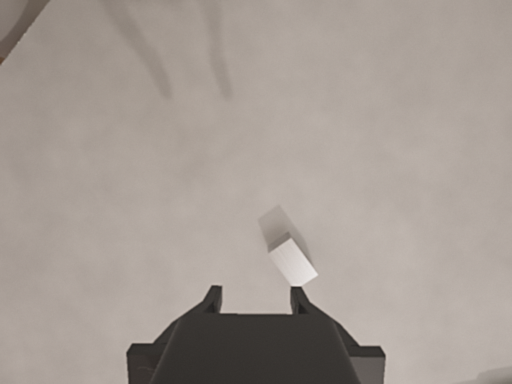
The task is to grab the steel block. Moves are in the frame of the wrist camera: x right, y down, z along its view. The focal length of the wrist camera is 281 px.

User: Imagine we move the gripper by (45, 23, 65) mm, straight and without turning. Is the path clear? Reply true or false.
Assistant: true
